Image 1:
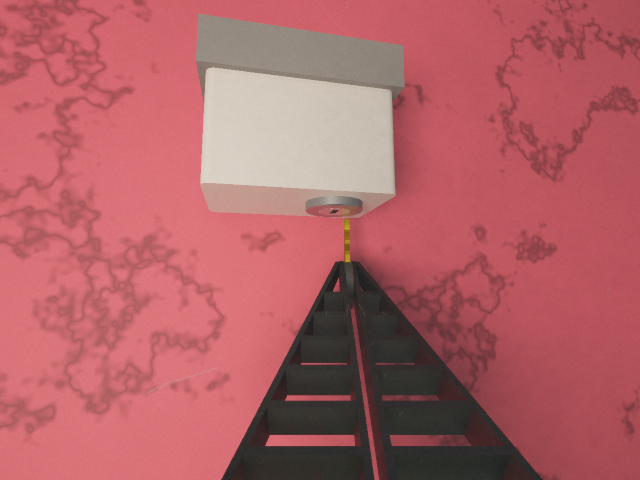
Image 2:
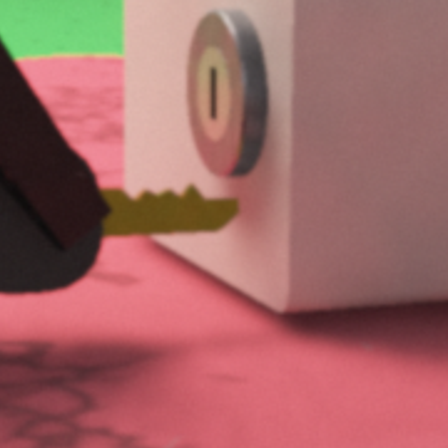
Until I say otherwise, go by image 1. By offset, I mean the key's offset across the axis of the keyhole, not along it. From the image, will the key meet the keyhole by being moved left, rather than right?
Yes
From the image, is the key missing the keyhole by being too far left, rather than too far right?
No
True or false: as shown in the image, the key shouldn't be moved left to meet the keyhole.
False
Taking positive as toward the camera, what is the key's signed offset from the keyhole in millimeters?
-15.9 mm
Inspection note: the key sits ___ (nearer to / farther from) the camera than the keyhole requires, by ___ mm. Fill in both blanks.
Farther from, 15.9 mm
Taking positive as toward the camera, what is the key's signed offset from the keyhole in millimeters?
-15.9 mm
